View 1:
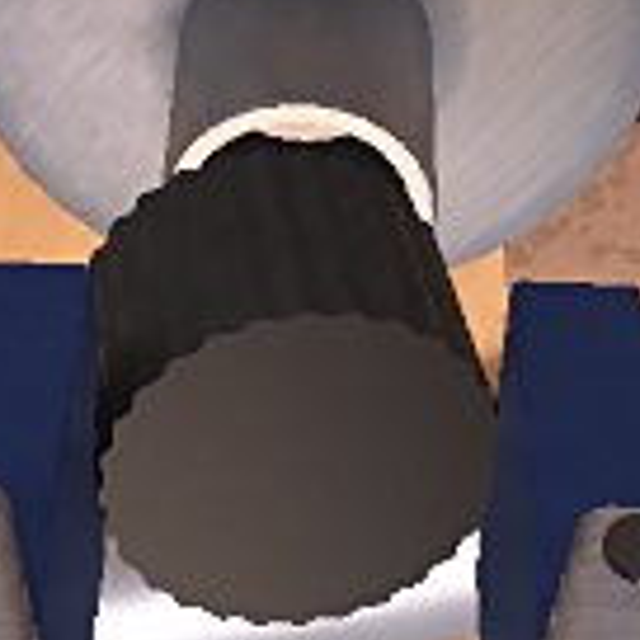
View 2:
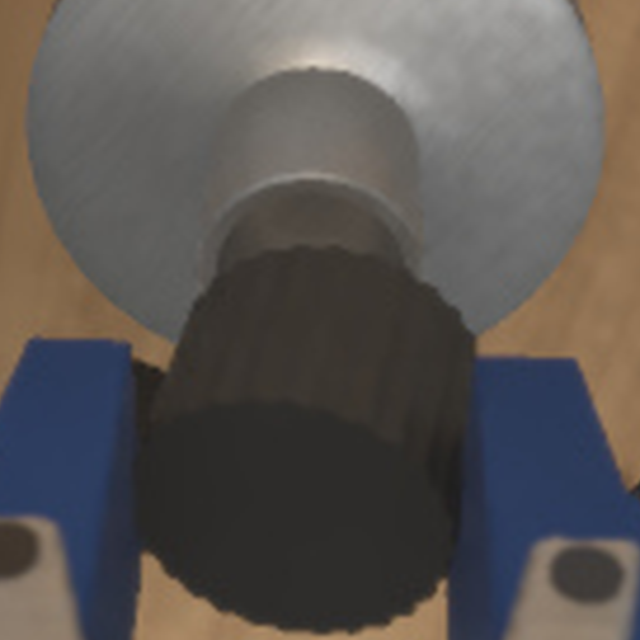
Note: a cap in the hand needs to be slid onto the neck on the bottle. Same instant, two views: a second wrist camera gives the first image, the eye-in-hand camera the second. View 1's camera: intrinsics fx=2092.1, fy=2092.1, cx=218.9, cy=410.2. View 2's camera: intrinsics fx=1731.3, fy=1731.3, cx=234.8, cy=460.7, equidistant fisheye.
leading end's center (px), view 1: [262, 307]
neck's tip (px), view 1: [298, 214]
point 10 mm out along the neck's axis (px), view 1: [293, 310]
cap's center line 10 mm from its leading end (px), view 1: [285, 402]
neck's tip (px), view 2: [310, 275]
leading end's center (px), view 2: [333, 368]
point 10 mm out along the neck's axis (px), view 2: [308, 344]
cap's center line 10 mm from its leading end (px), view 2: [308, 455]
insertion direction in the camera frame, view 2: [0.05, -0.63, 0.78]
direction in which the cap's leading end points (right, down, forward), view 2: [0.23, -0.69, 0.69]
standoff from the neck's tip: 11.3 mm
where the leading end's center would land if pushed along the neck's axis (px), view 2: [334, 289]
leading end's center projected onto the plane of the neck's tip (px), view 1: [269, 198]

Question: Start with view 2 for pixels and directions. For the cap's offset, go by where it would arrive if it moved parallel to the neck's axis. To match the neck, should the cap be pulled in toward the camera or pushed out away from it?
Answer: Pulled in

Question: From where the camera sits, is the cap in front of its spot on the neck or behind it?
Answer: behind

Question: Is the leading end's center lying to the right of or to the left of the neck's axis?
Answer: right

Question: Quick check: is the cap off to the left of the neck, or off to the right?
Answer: It's off to the right.

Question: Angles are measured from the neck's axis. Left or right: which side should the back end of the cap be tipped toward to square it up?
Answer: Right

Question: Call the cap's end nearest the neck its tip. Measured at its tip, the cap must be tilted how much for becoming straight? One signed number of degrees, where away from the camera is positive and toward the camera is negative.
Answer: +5.6°

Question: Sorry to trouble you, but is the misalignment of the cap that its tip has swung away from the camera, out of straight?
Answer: No

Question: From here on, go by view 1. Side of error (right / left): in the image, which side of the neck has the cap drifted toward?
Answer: Left

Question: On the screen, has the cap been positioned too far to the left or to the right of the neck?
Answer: It has been positioned too far to the left.
